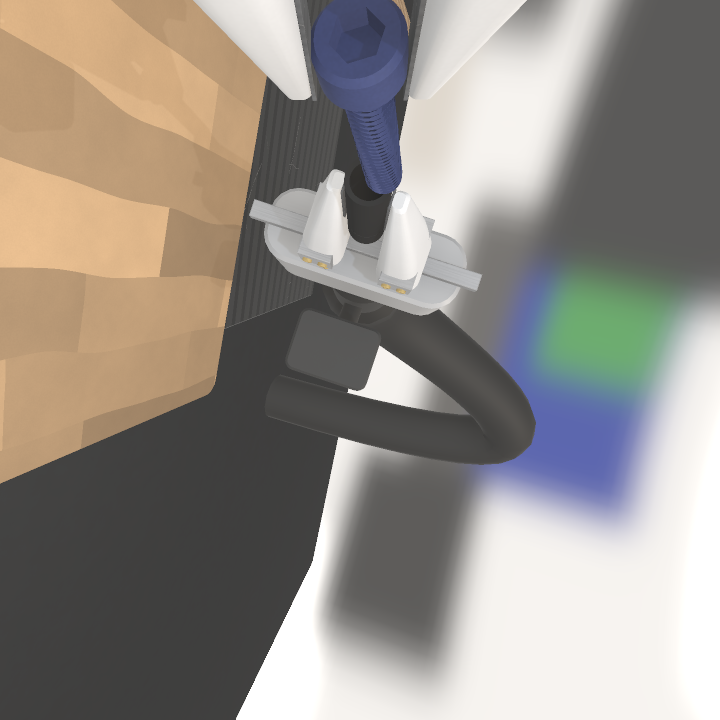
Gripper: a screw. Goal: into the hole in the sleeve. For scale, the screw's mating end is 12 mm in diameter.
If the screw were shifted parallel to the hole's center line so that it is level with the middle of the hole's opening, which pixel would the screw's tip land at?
x=383, y=181
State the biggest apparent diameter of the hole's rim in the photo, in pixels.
39 px
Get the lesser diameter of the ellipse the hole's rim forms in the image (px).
39 px
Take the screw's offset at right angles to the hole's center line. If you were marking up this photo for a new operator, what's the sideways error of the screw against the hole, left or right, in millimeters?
Right, 4.8 mm
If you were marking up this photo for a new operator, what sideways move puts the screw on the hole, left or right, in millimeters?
Left, 4.8 mm
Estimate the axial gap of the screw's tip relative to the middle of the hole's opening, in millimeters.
3.5 mm
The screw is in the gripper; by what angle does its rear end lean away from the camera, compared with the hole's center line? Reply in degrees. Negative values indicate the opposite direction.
1
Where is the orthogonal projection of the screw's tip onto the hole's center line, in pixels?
x=369, y=177
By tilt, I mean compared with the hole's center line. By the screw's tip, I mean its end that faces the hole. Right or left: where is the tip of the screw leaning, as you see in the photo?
right
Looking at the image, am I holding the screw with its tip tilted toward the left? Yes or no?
No
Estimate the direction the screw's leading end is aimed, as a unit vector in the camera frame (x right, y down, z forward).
[0.15, 0.02, 0.99]
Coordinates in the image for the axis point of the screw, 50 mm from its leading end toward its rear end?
x=365, y=78
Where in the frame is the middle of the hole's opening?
x=368, y=181
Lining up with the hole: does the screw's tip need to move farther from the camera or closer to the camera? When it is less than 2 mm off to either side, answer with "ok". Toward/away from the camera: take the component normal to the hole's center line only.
ok
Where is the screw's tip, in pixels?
x=384, y=176
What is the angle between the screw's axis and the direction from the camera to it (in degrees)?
23°
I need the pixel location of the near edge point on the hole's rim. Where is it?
x=367, y=200
